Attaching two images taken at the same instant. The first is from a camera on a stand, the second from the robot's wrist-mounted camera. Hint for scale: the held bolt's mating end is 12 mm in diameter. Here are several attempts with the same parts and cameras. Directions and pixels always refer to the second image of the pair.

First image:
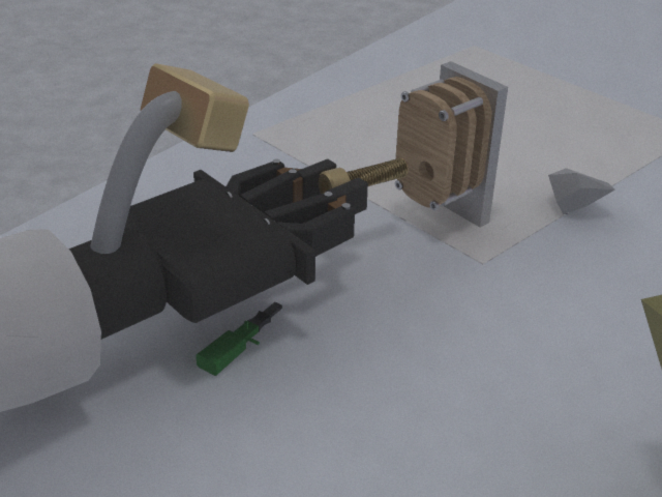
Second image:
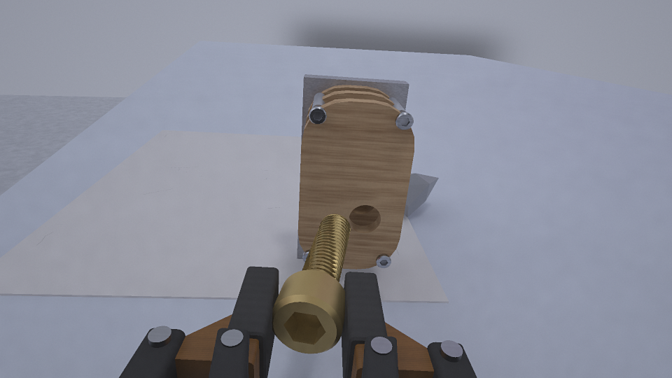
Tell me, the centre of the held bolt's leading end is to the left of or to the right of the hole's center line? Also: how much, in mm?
11.6 mm left

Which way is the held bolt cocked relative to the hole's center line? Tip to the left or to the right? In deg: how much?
9 deg right

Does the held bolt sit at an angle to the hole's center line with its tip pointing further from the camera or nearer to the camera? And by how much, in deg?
3 deg further
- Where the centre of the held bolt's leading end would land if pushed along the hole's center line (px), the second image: (335, 217)

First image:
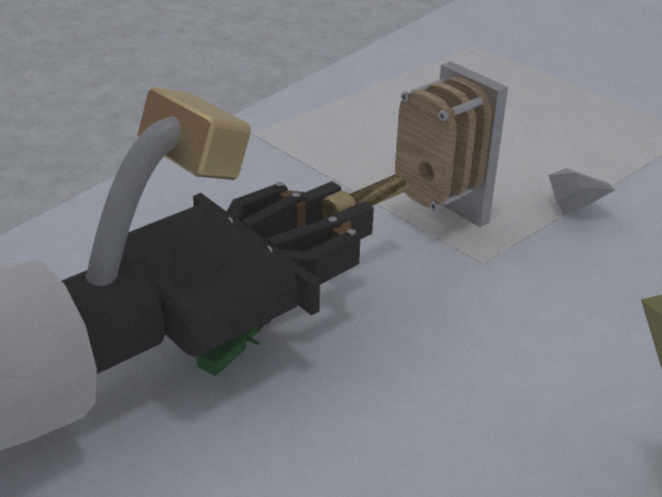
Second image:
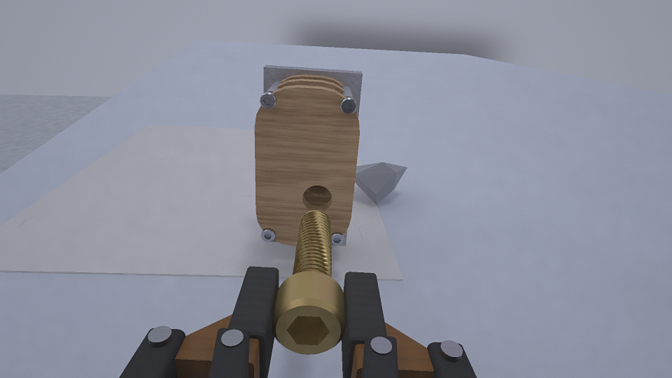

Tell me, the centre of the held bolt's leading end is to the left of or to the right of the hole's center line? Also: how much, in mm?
0.0 mm

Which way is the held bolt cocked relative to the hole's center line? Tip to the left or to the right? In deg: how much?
0 deg

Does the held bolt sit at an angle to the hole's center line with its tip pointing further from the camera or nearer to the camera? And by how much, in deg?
0 deg
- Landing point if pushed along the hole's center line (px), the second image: (317, 199)

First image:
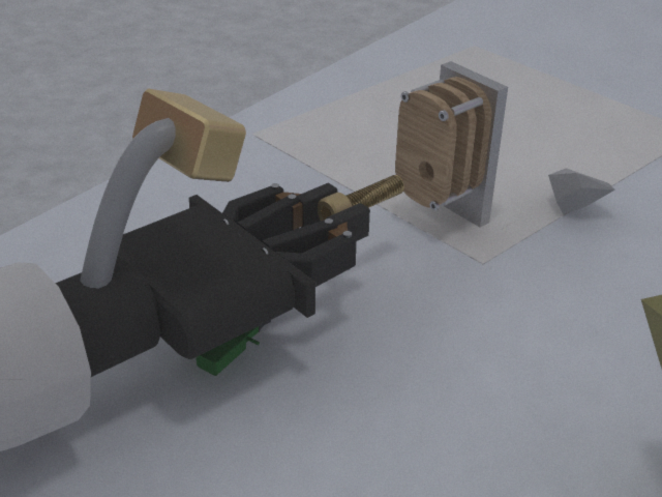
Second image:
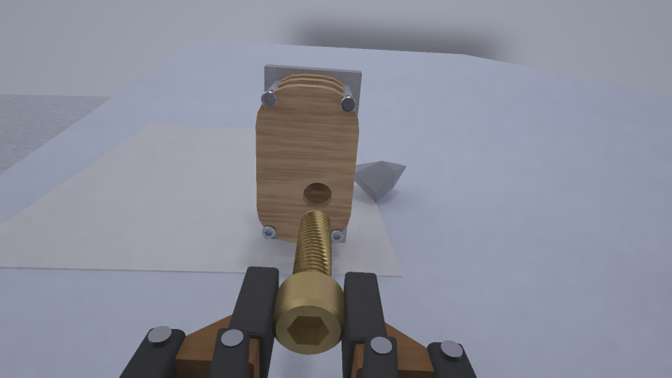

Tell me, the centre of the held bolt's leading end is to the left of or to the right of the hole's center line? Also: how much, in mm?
0.1 mm right

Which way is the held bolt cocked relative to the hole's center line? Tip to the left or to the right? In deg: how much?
0 deg

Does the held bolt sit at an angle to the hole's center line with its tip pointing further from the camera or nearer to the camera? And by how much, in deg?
0 deg
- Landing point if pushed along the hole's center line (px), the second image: (317, 196)

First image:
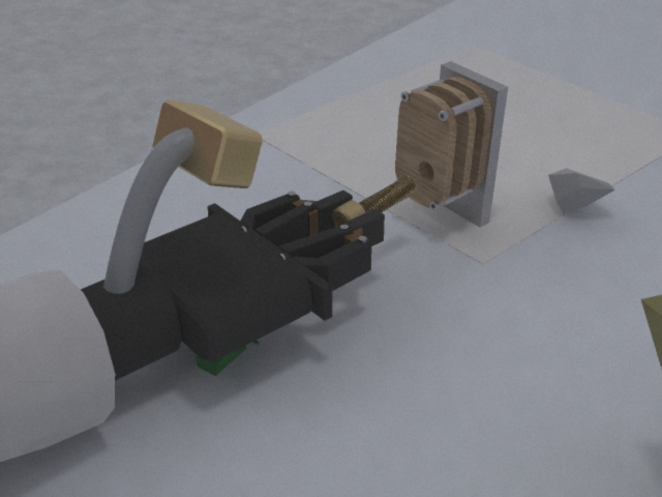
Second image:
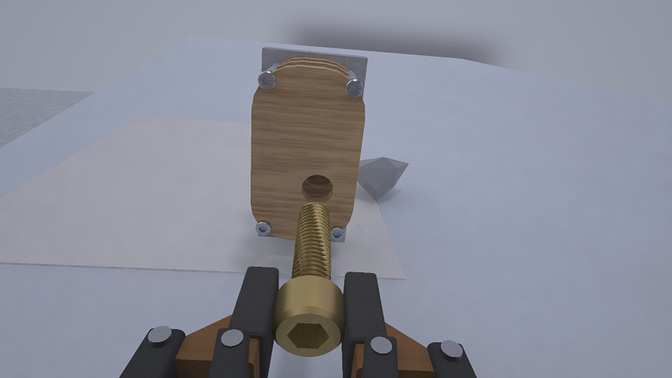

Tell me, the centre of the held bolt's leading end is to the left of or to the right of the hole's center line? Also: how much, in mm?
0.5 mm left

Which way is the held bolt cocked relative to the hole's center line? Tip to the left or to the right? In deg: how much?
0 deg

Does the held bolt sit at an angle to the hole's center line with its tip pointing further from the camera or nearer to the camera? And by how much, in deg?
6 deg nearer
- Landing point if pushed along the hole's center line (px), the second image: (315, 200)
